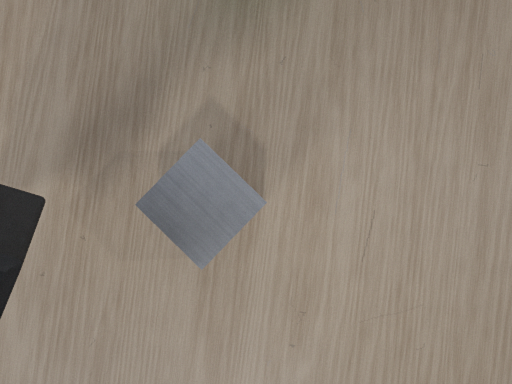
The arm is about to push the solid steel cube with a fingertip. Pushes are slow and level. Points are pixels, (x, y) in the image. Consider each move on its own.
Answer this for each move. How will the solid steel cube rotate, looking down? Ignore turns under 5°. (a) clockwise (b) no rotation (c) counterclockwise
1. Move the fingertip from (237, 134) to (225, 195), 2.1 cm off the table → a
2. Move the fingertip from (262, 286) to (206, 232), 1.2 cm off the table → a
